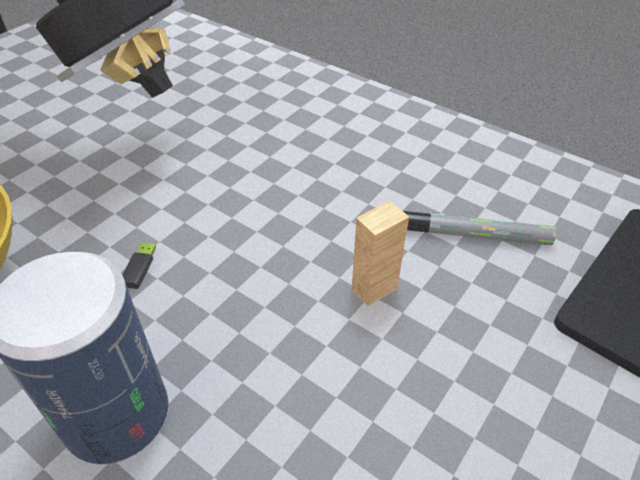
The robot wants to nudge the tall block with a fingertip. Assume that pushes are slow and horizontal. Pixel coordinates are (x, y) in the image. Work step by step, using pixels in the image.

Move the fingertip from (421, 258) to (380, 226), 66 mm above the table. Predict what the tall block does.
Center of mass: (378, 255)
The push is 66 mm up, and the edge of the base is 10 mm past the center of mass.
Tipping takes table friction over about 0.2, and most tables have more.
Answer: It starts to tip over.
